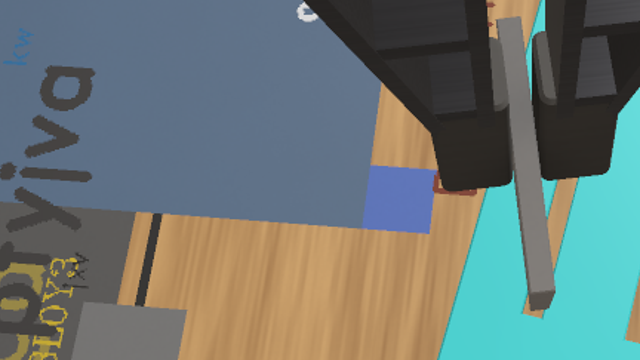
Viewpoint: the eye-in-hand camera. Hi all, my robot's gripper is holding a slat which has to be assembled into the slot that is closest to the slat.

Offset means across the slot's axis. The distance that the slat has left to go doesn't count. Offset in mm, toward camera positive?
0.8 mm

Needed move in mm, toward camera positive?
-0.8 mm

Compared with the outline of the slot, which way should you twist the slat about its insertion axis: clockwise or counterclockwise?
Twist it clockwise.

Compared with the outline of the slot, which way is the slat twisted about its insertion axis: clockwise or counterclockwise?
It's twisted counterclockwise.

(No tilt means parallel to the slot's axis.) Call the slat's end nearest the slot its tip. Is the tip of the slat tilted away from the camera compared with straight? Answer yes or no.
yes

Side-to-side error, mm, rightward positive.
-5.0 mm

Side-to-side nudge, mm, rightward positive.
5.0 mm
